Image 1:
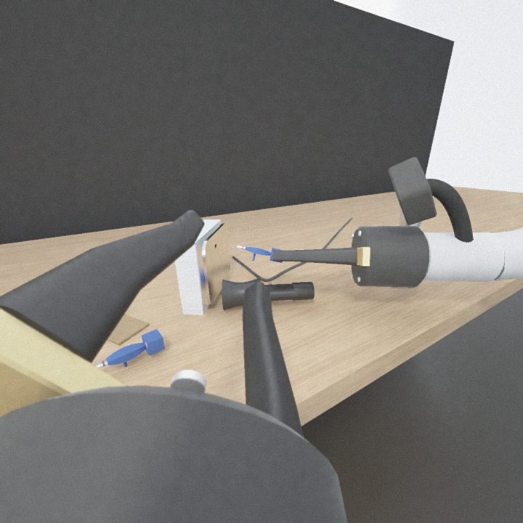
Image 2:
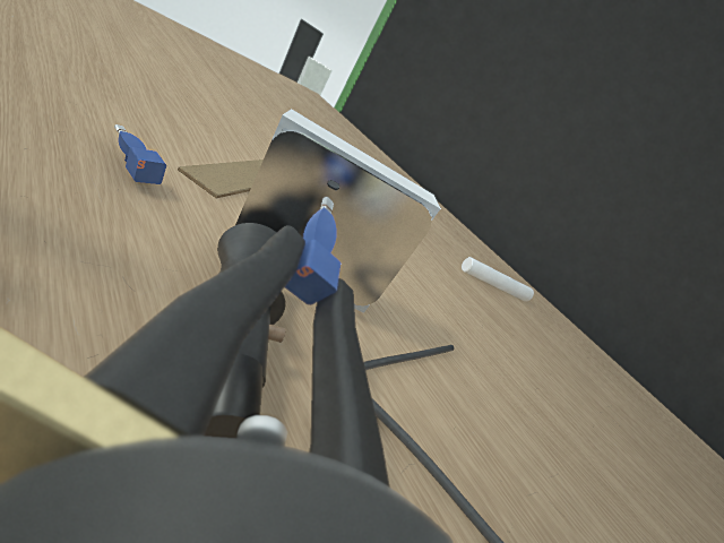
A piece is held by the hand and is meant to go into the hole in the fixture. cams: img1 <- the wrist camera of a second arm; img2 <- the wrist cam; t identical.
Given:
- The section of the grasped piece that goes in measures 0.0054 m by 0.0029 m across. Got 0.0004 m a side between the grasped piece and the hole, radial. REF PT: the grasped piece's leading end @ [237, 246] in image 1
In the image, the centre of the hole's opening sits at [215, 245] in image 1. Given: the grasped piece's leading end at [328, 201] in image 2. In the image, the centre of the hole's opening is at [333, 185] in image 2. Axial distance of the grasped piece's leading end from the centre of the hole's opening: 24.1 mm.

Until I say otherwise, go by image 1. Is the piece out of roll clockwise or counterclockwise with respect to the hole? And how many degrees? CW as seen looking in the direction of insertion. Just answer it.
clockwise, 21°
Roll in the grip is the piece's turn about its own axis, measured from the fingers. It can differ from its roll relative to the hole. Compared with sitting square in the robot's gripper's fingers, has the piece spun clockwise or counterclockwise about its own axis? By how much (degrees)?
clockwise, 1°
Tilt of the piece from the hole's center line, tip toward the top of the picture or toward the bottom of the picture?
up
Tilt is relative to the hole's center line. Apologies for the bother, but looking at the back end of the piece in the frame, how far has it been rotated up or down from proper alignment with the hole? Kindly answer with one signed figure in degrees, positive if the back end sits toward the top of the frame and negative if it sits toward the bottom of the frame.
-11°
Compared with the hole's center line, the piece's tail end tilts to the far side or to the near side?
far side
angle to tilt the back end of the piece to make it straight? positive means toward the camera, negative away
+9°
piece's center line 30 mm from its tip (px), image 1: [264, 252]
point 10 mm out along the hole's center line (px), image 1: [224, 246]
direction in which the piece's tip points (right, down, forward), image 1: [-0.98, -0.22, -0.04]
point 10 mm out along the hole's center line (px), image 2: [331, 191]
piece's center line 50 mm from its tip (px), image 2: [308, 284]
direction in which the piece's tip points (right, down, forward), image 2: [0.06, -0.70, 0.71]
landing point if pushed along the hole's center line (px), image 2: [332, 184]
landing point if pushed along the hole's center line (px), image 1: [215, 245]
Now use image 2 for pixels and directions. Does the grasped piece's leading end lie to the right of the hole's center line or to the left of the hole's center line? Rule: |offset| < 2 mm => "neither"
neither
